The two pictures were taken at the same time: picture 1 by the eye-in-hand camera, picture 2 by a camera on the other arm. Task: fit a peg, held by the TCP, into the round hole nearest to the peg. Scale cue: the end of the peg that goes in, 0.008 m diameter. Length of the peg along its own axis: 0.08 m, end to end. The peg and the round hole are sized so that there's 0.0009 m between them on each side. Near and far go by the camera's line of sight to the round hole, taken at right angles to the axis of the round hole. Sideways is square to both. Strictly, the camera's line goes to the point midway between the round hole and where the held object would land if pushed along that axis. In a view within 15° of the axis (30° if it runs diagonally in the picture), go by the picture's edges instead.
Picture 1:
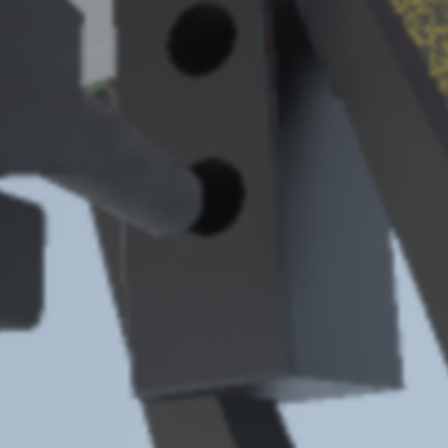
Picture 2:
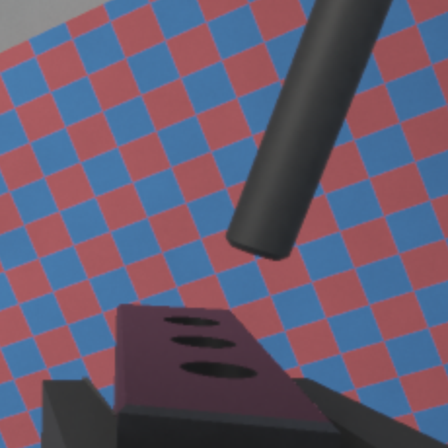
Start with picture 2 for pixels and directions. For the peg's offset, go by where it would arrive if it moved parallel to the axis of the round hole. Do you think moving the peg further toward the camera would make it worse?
Yes
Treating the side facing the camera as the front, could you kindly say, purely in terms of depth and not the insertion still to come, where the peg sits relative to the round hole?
In front of it
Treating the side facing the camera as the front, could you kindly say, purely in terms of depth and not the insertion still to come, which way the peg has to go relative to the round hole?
Toward the back
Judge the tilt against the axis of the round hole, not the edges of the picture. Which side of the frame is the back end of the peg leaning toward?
Right
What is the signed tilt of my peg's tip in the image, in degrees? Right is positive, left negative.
-17°
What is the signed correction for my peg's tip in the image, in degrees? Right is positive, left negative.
17°
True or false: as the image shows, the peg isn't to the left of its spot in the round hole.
True
